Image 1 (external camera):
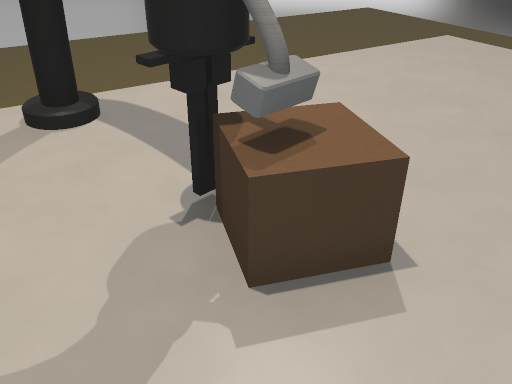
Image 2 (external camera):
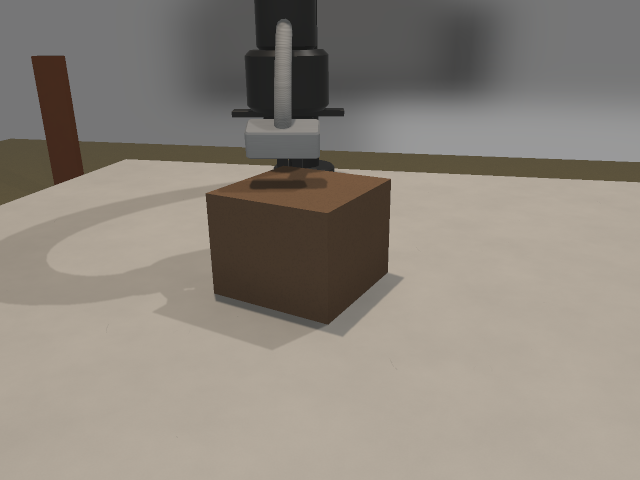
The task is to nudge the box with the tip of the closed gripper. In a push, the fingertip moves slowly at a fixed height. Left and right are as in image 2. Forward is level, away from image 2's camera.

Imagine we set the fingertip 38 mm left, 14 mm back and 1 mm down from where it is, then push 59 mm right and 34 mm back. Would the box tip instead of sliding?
No.
